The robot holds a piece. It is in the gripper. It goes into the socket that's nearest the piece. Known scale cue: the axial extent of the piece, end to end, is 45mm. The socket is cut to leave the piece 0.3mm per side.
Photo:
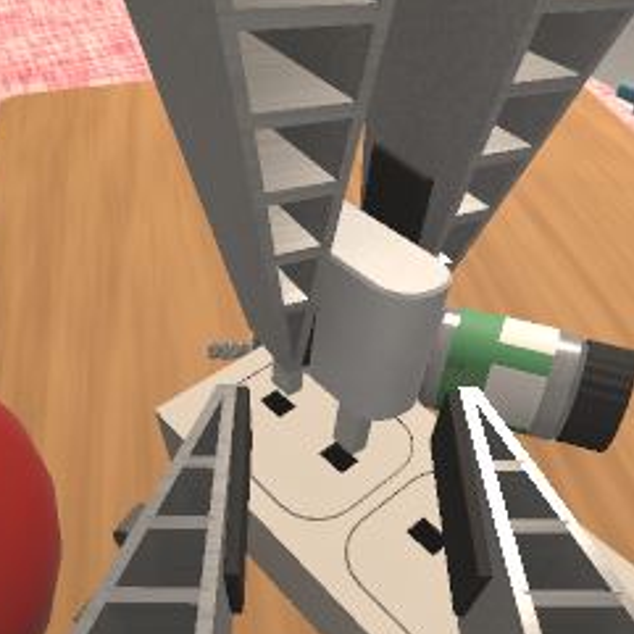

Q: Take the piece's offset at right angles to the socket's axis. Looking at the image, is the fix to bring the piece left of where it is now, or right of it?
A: The fix is to bring it left.
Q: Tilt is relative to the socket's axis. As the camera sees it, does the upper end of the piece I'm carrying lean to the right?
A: Yes
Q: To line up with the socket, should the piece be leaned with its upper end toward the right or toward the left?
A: Its upper end should be leaned toward the left.
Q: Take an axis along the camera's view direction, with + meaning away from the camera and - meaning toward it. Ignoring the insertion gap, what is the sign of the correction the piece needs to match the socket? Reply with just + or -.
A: +
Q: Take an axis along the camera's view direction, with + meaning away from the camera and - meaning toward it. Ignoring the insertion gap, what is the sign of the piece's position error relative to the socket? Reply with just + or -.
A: -
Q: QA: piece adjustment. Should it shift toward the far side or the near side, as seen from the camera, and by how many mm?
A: Far side, 2.6 mm
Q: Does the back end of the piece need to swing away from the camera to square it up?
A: No
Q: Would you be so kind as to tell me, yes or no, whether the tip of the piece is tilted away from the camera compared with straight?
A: No
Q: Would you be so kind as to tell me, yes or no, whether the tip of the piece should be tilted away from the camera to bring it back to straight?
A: Yes
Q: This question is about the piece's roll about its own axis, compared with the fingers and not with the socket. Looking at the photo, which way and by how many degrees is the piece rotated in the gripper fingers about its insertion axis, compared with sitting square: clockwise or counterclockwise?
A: counterclockwise, 9°
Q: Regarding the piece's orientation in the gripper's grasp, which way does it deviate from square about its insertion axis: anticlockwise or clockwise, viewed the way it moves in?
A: Anticlockwise
